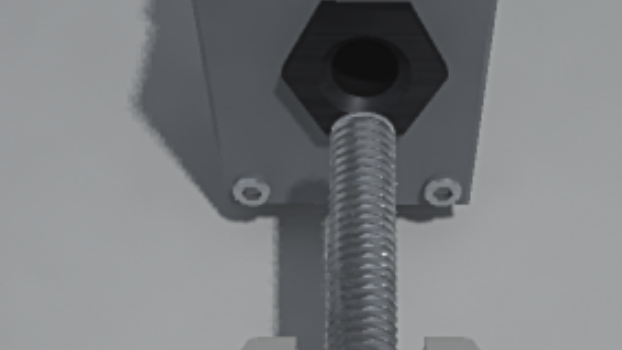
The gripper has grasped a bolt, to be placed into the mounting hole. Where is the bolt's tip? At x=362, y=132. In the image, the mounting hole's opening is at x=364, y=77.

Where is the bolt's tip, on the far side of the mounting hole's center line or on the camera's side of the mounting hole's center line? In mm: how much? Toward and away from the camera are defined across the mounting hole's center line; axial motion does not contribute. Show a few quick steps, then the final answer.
Tip at x=362, y=132, mounting hole at x=364, y=77
Gap along the axis ≈ 10.1 mm
Pushed straight in, it lands at x=363, y=89
Its miss has a component of 12.3 px away from the camera
Scale that way ≈ 5.35 px/mm
Offset = 12.3 / 5.35 = 2.3 mm
Answer: 2.3 mm to the far side
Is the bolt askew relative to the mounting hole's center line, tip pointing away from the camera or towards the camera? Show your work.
Tip at x=362, y=132
30 mm back along its center line: x=361, y=306
If it were straight, that would be at x=362, y=283
The difference has a component of 27.1 px away from the camera
At about 4.77 px/mm, that's 27.1 / 4.77 = 5.7 mm
Its back end leans asin(5.7 / 30) = 11° that way, so its tip points towards the camera
Answer: towards
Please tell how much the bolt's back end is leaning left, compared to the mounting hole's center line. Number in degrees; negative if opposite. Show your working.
Tip at x=362, y=132
30 mm back along its center line: x=361, y=306
If it were straight, that would be at x=362, y=283
The difference has a component of 1.4 px left
At about 7.42 px/mm, that's 1.4 / 7.42 = 0.2 mm
Its back end leans asin(0.2 / 30) = 0° that way
Answer: 0
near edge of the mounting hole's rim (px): x=364, y=47
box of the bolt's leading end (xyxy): [331, 110, 394, 151]
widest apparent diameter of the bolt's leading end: 63 px
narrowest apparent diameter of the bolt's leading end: 41 px
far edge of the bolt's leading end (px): x=363, y=152
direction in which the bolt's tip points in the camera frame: [0.01, -0.91, 0.41]
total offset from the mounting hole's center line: 2.3 mm
